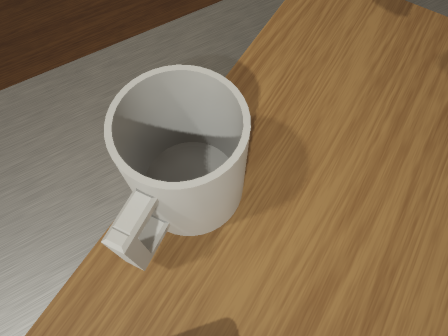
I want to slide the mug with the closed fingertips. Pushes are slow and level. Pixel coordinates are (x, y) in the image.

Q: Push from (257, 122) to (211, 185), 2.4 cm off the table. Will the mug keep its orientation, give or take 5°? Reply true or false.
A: false
